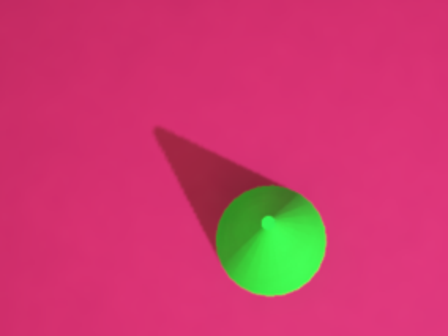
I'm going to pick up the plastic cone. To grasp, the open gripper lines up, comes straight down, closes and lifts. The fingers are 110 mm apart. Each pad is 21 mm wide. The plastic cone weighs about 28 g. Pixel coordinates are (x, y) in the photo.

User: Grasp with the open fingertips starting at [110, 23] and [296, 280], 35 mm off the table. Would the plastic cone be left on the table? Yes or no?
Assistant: No
